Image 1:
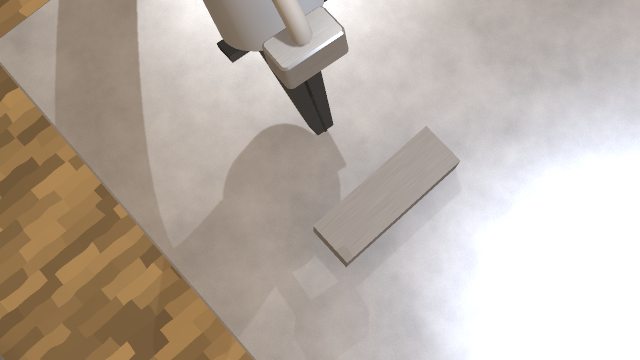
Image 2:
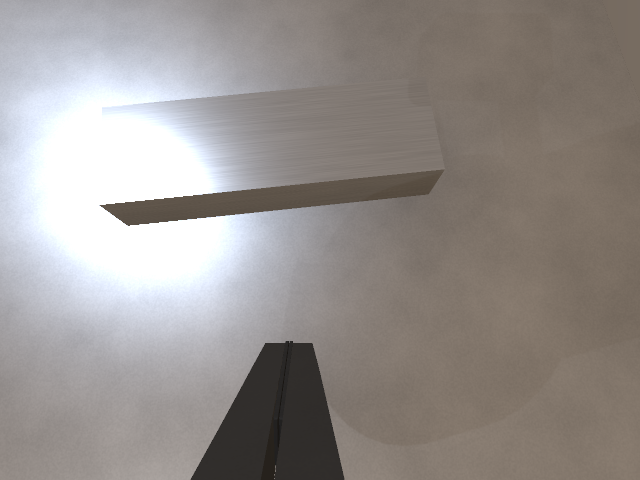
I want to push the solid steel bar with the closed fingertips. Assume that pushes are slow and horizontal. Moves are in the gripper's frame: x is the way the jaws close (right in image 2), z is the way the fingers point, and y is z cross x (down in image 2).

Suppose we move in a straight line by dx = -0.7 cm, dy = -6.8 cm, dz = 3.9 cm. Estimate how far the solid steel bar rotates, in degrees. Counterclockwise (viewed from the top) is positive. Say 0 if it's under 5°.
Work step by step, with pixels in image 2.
The push goes from (289, 359) to (274, 159).
In image 2, it goes mostly up.
The center of mass is at (273, 152).
The push's line passes through the center of mass.
Pushing up, through the center of mass, slides it with almost no turn.
Answer: 0

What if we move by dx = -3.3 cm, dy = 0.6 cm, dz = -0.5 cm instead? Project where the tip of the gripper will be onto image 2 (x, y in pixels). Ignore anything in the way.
(192, 383)

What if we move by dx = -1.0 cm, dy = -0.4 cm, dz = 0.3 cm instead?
(262, 345)

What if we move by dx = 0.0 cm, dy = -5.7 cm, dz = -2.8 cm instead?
(278, 213)
